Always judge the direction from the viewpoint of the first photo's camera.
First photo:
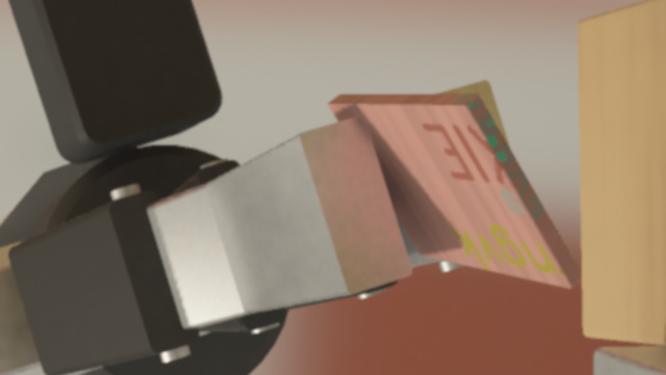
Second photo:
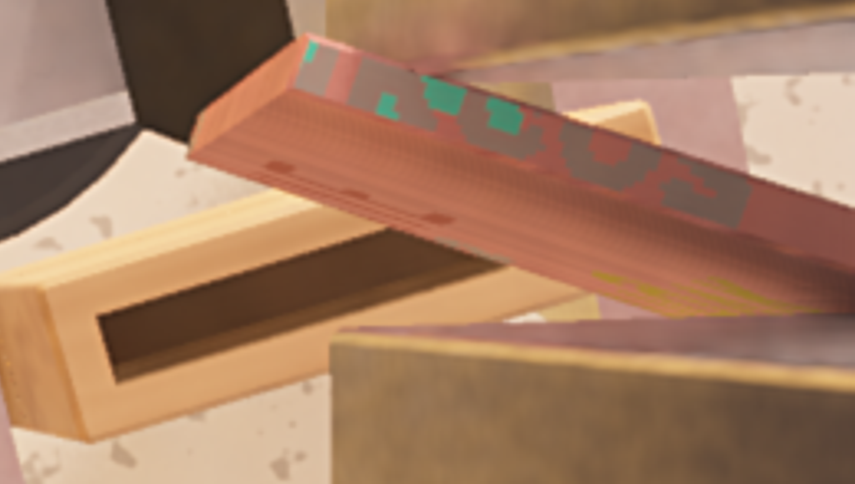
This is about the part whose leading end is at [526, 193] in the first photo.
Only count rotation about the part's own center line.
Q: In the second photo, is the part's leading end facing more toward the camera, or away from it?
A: away
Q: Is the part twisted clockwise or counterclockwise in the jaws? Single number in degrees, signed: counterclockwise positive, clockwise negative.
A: 20
